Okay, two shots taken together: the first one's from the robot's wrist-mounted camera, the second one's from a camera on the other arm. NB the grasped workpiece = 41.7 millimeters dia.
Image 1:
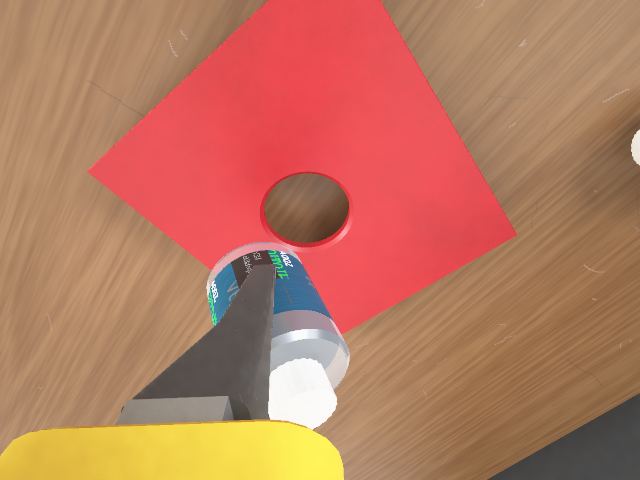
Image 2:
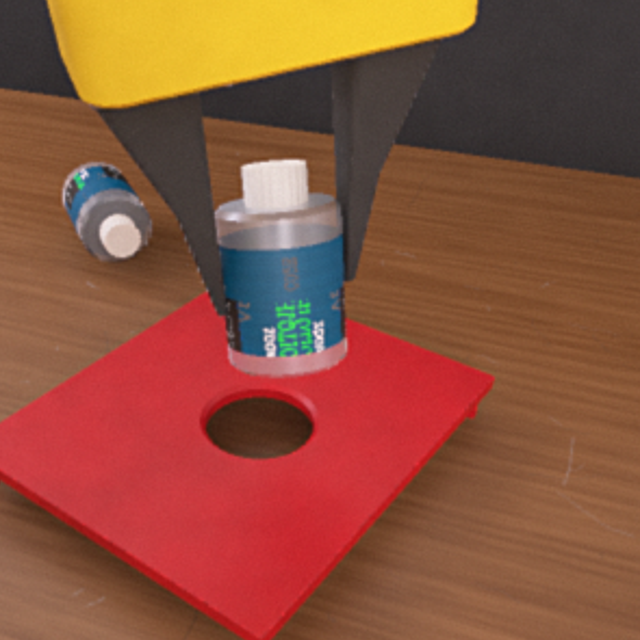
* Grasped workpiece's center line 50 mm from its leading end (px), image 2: (277, 216)
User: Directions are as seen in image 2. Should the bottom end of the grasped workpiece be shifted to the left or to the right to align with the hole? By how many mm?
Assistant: Left, 10.5 mm
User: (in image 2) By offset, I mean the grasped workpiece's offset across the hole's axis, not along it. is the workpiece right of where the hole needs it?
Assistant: yes
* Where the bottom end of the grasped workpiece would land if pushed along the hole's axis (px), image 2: (285, 454)
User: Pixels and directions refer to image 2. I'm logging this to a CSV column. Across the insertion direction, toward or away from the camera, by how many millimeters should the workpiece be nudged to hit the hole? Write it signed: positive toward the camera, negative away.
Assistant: -21.8
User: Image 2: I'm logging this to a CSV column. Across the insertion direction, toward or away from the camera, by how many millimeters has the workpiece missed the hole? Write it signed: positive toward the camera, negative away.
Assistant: 21.8
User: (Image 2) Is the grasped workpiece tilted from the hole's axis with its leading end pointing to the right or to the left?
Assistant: Right
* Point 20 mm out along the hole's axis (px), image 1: (308, 236)
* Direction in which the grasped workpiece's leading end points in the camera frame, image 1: [-0.36, -0.52, 0.78]
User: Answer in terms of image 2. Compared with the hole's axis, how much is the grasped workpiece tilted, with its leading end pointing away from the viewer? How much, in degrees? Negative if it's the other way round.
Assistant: -16
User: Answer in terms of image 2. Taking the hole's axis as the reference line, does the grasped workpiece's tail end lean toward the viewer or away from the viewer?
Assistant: Away
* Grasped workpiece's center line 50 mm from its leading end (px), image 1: (289, 370)
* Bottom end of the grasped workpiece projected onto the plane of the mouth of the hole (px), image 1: (262, 222)
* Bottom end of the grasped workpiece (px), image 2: (288, 358)
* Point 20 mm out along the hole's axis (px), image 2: (259, 380)
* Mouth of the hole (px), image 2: (259, 418)
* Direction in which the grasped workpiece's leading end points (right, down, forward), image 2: [0.08, 0.91, 0.41]
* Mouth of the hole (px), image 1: (307, 214)
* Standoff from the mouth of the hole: 46.5 mm
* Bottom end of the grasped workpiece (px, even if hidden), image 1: (255, 280)
